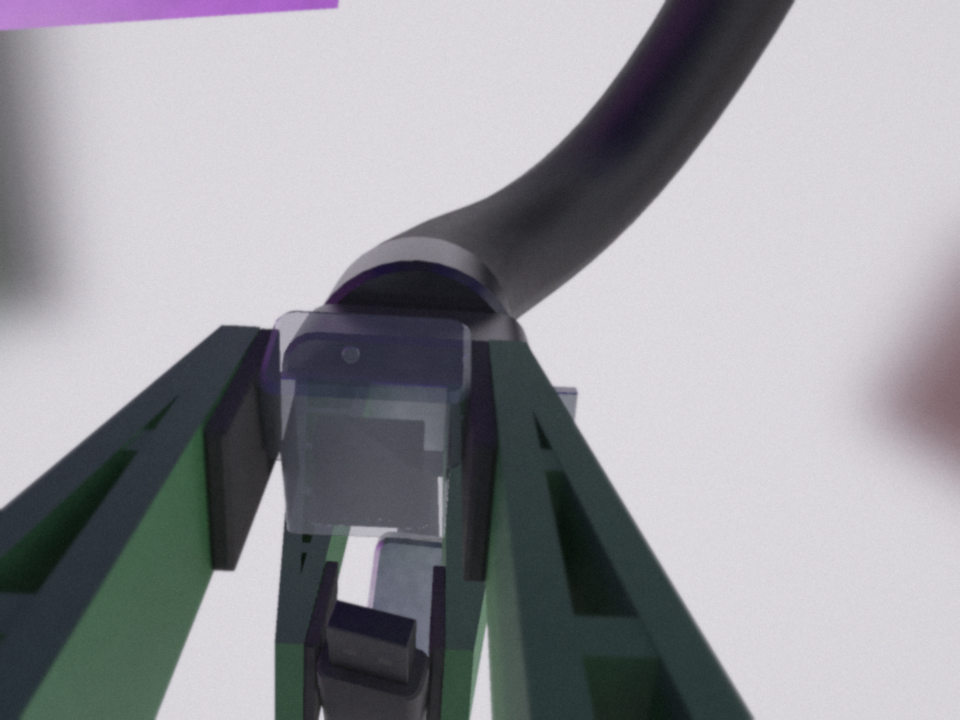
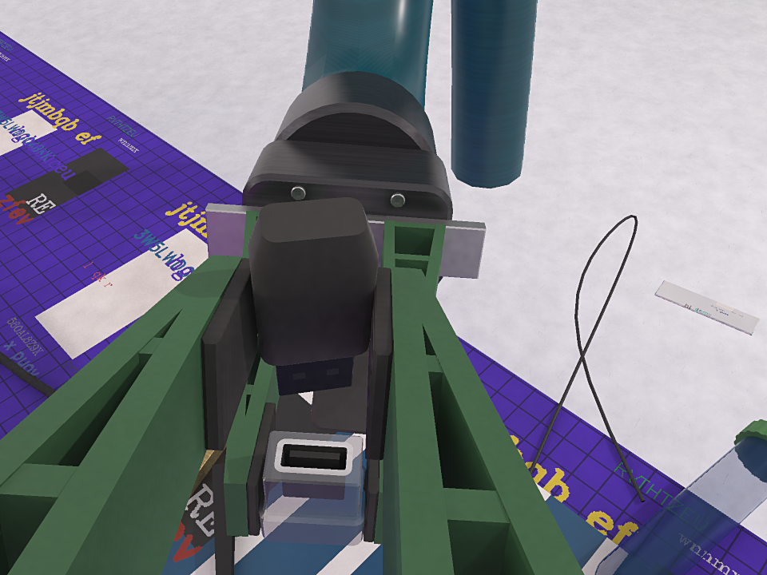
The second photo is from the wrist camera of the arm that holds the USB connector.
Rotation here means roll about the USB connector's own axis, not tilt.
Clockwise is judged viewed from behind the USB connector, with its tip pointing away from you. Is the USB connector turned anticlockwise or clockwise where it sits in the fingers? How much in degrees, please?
13° anticlockwise
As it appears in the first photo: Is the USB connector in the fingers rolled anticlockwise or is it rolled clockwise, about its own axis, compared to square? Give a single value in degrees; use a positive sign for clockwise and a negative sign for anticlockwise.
13
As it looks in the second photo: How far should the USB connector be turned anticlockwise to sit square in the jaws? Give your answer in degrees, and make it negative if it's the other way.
-13
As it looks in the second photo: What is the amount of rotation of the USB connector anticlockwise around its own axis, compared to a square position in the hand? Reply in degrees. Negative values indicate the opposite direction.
13
